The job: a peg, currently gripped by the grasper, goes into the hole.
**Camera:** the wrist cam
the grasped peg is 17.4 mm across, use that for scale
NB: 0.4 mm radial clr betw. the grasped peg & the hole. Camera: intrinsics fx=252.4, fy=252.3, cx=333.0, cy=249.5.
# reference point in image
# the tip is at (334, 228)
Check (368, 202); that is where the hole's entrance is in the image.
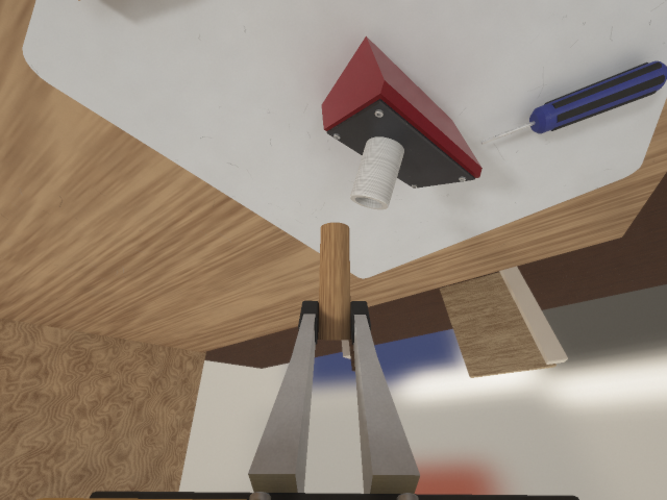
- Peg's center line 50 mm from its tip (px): (334, 313)
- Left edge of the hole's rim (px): (355, 198)
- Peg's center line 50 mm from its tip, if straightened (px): (310, 308)
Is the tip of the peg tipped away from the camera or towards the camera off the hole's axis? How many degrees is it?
Away, 14.4°
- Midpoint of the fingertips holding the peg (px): (334, 310)
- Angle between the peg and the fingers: 44.7°
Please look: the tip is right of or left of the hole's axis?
Left
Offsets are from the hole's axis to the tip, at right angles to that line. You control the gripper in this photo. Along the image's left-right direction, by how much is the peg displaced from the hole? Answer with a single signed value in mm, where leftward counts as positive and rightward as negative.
+15.5 mm
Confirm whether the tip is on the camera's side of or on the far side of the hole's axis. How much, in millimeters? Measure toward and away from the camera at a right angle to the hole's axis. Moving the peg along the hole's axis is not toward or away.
Unclear from this view: somewhere between 14.0 mm to the camera's side and 4.0 mm to the camera's side. I'd look again from closer, or from another side.
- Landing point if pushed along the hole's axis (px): (345, 192)
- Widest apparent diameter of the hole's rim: 29 px
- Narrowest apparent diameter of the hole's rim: 8 px
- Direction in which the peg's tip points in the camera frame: [0.01, -0.95, 0.31]
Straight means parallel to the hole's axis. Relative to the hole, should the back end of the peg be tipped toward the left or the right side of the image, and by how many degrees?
Toward the left side, 16.1 degrees
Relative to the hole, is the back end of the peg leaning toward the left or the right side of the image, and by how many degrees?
Toward the right side, 16.1 degrees
